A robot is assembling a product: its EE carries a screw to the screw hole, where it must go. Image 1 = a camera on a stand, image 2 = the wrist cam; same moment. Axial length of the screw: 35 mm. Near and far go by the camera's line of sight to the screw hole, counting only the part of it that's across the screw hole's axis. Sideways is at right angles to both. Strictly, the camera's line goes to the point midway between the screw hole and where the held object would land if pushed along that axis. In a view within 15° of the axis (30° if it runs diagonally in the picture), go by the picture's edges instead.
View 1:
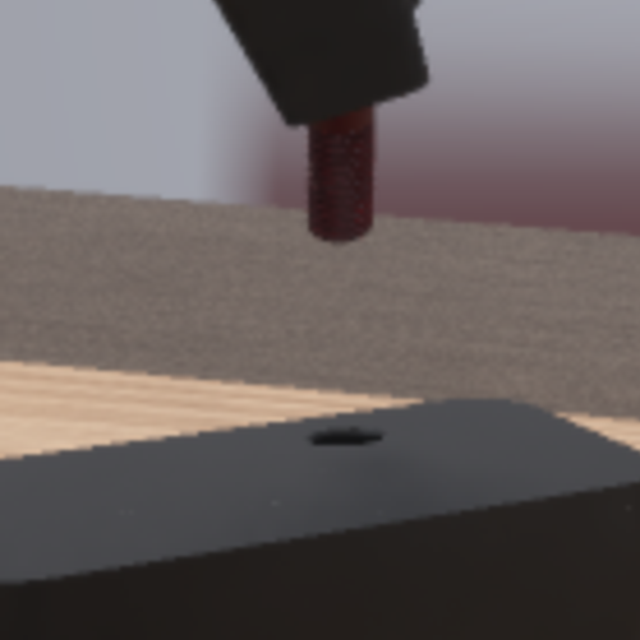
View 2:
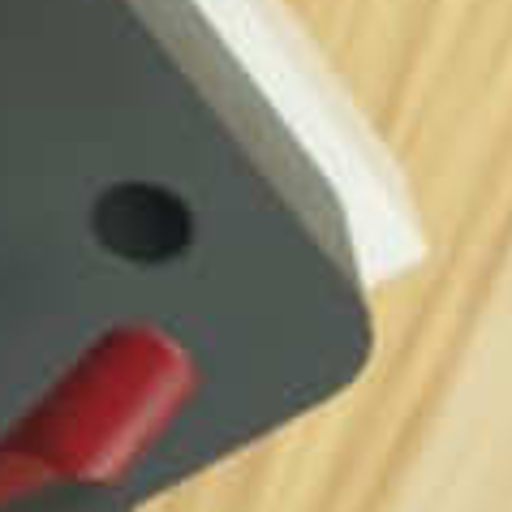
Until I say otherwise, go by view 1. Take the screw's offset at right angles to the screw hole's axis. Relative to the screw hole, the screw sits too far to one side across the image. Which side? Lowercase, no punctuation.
left
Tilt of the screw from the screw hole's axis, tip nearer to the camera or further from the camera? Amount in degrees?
28 degrees further
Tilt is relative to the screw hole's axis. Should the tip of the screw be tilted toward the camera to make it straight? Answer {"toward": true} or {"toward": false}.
{"toward": true}
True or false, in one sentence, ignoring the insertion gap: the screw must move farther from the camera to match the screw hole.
False, it must not move farther from the camera.
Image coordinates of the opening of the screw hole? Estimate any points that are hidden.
(346, 436)
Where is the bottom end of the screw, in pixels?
(340, 225)
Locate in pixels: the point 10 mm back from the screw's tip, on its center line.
(341, 161)
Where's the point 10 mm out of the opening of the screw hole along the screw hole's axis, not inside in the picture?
(348, 358)
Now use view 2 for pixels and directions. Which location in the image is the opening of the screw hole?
(142, 227)
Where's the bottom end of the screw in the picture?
(148, 363)
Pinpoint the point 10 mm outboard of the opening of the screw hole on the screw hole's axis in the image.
(143, 278)
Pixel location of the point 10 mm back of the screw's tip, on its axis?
(82, 435)
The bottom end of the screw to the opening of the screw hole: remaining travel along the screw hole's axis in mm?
26.8 mm
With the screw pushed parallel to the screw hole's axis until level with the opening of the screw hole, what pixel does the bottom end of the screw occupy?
(146, 213)
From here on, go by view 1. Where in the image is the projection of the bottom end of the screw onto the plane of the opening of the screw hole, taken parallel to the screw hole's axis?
(335, 436)
